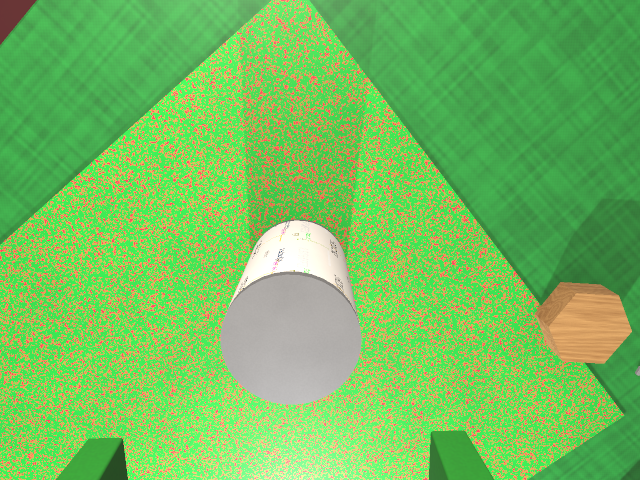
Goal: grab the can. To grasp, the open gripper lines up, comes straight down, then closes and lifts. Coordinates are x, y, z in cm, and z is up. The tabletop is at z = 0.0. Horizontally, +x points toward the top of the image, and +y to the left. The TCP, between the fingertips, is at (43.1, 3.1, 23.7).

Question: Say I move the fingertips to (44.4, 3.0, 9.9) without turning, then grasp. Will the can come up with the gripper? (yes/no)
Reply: no
